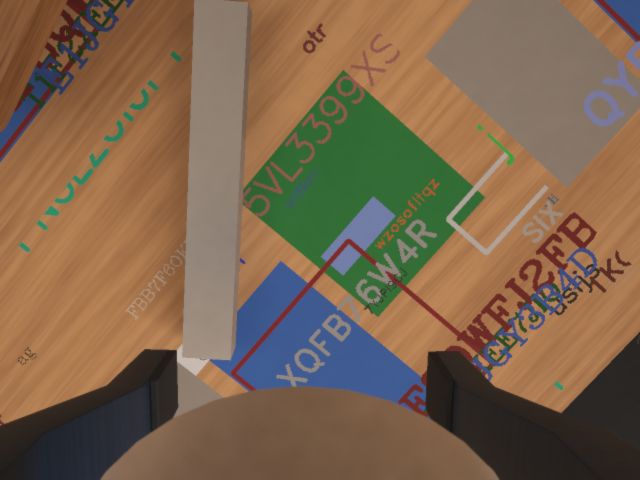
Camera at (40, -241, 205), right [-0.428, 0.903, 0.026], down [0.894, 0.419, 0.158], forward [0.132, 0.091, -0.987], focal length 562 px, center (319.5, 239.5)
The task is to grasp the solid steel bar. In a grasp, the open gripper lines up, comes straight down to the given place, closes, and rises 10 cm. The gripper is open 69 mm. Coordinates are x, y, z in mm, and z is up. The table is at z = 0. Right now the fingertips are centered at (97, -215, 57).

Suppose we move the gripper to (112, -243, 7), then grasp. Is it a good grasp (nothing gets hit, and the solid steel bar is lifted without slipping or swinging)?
Yes

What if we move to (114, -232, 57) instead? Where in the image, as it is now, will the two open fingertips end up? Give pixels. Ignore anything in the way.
(97, 407) and (345, 407)

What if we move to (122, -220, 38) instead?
(147, 418) and (365, 419)

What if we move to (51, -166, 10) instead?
(387, 270) and (579, 272)

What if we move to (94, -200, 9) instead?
(249, 335) and (438, 336)

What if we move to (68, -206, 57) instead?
(250, 301) and (502, 303)

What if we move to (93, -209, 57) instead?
(205, 374) and (453, 375)

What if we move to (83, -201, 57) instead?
(244, 356) and (492, 357)
